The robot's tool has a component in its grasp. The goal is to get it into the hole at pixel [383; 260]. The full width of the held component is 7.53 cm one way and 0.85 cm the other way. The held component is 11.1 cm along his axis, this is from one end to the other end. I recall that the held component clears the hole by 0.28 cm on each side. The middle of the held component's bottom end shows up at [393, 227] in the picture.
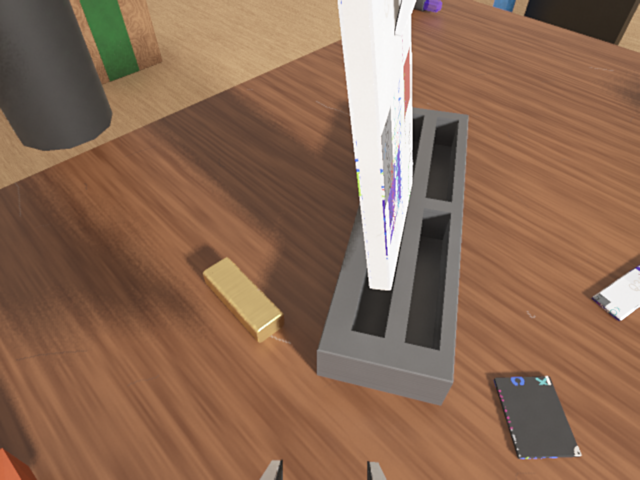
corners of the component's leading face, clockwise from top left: [396, 179], [412, 180], [390, 290], [370, 288]
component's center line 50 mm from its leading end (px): [389, 132]
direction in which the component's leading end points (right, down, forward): [0.15, 0.72, 0.67]
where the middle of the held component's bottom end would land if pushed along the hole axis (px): [391, 242]
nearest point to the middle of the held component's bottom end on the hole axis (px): [385, 245]
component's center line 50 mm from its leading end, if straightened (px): [410, 137]
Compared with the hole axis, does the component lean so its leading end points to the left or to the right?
right
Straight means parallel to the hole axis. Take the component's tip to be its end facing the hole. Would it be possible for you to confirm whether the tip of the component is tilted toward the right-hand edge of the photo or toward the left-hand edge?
It is tilted toward the right-hand edge.
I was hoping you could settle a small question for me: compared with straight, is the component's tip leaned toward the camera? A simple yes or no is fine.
Yes
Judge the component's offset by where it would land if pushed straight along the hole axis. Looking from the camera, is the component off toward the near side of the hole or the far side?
Far side
